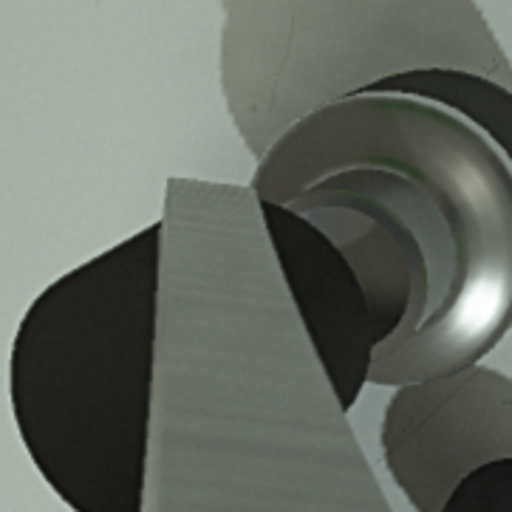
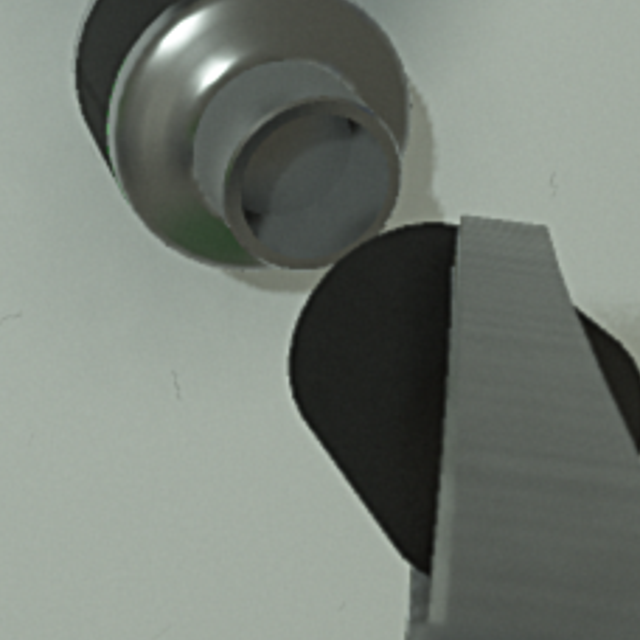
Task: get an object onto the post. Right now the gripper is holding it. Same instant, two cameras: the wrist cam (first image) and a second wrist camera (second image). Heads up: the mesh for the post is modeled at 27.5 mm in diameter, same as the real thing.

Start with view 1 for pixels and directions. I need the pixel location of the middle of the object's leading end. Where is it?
(245, 323)

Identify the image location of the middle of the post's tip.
(335, 279)

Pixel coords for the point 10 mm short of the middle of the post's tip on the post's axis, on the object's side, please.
(314, 297)

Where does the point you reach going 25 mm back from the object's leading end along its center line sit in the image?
(152, 399)

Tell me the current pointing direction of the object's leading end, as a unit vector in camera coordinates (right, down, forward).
[0.45, -0.28, 0.85]

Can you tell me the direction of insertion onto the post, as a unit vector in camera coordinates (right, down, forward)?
[0.43, -0.24, 0.87]

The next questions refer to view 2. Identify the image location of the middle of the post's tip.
(316, 187)

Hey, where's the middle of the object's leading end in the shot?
(412, 344)

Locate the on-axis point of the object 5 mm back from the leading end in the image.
(429, 362)

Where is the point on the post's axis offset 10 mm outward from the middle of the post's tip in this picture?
(339, 215)

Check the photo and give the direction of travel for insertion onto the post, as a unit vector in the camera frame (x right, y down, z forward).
[-0.40, -0.44, 0.80]

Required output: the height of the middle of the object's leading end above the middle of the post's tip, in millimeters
39.0 mm

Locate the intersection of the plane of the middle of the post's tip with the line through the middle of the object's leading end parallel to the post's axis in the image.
(311, 219)

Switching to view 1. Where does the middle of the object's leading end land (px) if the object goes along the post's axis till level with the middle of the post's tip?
(343, 249)

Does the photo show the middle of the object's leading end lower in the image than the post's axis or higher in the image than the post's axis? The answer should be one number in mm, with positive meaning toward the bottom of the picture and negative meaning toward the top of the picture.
-4.8

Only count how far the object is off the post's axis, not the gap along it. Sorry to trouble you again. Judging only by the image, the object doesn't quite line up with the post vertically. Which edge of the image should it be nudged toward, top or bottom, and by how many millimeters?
Bottom, 4.8 mm

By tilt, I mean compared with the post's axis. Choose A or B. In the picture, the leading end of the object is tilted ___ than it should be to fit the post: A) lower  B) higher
B

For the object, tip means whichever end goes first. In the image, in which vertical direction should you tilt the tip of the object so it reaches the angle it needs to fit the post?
Down
